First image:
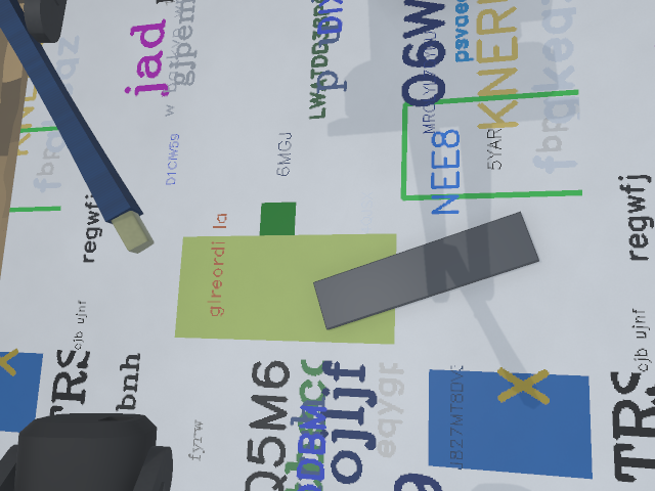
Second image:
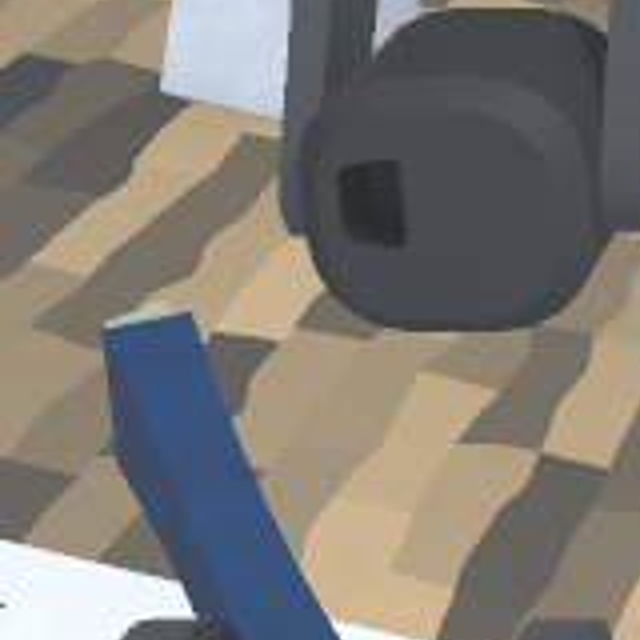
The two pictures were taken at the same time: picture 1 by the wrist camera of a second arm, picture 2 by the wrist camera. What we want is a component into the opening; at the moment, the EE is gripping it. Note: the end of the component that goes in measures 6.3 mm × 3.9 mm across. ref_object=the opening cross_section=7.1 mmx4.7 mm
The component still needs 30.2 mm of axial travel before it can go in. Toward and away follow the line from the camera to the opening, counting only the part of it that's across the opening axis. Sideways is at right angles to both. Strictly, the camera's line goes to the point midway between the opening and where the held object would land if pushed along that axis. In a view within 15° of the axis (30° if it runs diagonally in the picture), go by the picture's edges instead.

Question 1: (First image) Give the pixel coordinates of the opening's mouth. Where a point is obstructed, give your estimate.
[116, 418]
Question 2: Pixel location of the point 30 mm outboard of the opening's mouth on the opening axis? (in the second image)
[206, 399]
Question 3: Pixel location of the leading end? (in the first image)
[142, 247]
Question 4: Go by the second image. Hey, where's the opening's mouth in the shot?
[371, 204]
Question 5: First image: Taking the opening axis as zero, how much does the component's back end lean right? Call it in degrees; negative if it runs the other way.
-31.3
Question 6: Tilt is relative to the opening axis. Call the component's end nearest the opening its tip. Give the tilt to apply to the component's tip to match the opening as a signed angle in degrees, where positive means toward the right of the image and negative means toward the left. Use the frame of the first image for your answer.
-31.3°
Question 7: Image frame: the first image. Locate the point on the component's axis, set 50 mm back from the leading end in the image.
[9, 15]
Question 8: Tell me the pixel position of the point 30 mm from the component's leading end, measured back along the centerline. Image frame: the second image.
[222, 541]
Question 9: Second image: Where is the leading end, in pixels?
[139, 354]
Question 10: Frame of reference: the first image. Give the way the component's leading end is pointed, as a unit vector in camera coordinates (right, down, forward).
[0.51, 0.86, -0.07]
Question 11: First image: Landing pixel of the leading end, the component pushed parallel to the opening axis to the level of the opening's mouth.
[131, 421]
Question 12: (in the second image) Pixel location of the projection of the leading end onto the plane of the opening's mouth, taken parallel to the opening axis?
[317, 163]
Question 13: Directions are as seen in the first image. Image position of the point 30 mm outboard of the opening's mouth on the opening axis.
[127, 250]
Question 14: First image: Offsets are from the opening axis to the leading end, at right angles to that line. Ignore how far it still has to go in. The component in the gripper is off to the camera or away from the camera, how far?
To the camera, 4 mm.
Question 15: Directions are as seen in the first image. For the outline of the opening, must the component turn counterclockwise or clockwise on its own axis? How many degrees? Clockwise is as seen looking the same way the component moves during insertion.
Counterclockwise, 0.7°
